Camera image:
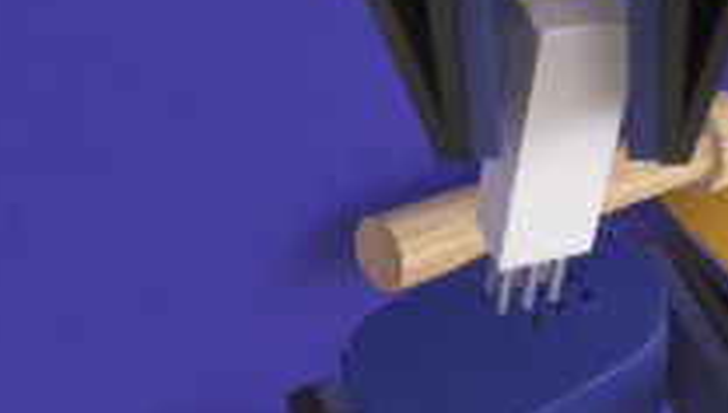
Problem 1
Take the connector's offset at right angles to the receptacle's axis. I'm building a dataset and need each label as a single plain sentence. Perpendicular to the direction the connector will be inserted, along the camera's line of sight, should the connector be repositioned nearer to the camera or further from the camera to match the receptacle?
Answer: It should be repositioned further from the camera.

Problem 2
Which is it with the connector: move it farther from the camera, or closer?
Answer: Move it farther from the camera, 1.4 mm.

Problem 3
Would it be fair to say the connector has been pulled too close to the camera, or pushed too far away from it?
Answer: pulled

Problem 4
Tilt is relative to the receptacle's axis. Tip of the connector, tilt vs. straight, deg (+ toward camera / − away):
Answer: 5°

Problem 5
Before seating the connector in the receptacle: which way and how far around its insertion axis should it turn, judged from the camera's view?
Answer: counterclockwise 10°

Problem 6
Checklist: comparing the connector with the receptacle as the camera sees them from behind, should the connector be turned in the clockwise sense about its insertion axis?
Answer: No

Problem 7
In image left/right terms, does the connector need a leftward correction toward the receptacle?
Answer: No

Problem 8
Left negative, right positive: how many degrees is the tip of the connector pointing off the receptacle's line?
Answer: -10°

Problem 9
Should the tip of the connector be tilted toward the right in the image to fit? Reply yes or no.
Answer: yes

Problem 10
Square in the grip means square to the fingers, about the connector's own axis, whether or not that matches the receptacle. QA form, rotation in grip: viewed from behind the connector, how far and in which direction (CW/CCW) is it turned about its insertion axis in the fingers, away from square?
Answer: 25° CCW
